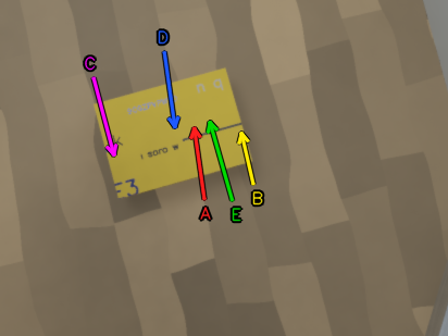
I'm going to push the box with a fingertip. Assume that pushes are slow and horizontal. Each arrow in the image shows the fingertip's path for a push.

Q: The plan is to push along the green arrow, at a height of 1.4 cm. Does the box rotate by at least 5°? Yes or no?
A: Yes
